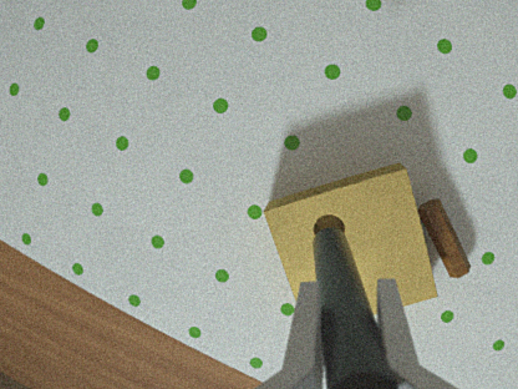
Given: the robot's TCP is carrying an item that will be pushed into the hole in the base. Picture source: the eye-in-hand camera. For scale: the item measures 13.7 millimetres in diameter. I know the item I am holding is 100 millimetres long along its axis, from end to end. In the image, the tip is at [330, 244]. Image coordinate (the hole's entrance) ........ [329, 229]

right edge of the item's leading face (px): [347, 244]
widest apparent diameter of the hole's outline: 30 px
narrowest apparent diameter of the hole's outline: 29 px
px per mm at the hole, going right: 2.1
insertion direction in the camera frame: [0.01, -0.38, 0.93]
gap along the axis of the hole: 43.9 mm
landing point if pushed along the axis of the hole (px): [329, 217]
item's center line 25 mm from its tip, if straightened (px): [330, 266]

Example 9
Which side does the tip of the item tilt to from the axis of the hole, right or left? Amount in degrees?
3° left

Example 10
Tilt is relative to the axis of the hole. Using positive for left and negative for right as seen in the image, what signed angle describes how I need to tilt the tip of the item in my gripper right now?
-3°

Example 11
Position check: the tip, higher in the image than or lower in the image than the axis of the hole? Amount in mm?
6.1 mm higher

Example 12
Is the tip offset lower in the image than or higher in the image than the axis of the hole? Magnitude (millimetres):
6.1 mm higher
